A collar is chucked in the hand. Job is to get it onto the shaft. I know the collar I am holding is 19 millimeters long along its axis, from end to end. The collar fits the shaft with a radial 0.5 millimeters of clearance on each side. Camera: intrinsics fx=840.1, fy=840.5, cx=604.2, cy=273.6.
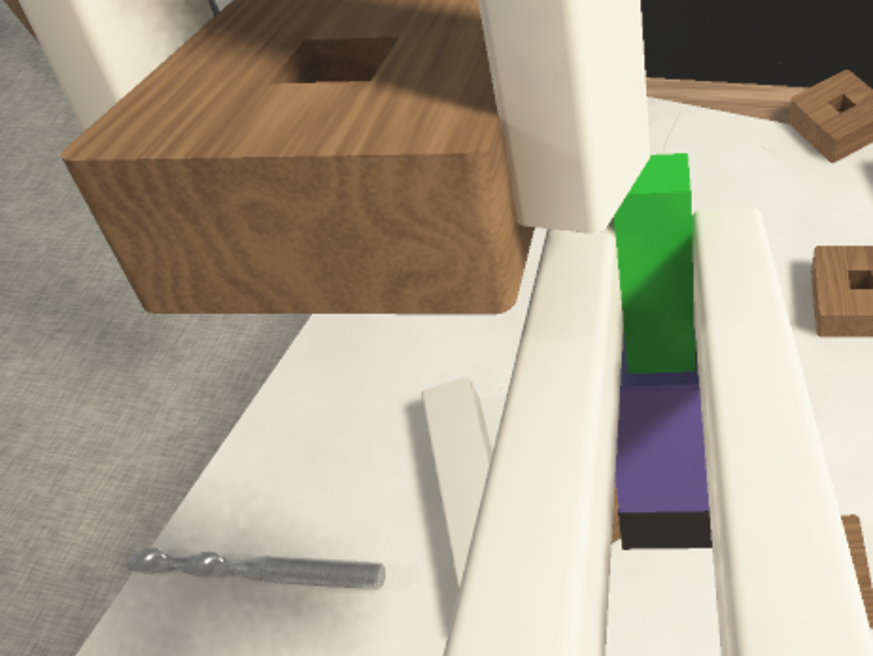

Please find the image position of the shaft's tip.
(651, 173)
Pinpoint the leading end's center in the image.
(377, 205)
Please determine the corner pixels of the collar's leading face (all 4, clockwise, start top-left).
(281, 127), (562, 120), (513, 316), (137, 315)
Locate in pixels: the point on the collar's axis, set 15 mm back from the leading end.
(345, 92)
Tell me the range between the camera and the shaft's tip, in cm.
11.1 cm
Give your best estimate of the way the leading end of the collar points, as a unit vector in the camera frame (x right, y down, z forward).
[0.07, 0.78, 0.62]
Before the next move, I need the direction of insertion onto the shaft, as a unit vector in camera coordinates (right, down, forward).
[0.08, 0.80, 0.59]
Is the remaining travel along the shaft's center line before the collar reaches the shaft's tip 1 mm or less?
no
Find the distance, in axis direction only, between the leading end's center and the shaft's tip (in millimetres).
3.8 mm
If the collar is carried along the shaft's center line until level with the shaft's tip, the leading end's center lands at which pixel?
(385, 231)
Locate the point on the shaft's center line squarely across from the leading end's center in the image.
(649, 147)
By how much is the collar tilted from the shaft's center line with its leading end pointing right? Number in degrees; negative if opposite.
0
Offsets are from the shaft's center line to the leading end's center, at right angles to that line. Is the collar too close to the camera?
Yes.
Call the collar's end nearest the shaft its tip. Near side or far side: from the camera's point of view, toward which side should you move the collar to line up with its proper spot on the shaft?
Far side
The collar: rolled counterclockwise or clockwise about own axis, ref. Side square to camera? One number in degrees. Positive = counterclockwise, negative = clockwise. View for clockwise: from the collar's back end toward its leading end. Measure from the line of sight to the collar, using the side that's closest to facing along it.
-25
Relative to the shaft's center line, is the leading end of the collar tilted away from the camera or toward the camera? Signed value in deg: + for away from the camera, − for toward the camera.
2
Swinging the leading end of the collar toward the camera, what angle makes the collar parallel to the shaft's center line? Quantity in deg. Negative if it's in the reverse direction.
2
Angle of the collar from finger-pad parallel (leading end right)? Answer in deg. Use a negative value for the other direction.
-2
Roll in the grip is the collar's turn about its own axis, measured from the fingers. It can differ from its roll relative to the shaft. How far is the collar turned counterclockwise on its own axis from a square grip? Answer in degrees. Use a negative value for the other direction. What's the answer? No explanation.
14
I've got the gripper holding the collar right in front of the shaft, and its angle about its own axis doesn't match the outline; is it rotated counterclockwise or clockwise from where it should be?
It's rotated 3° clockwise from where it should be.
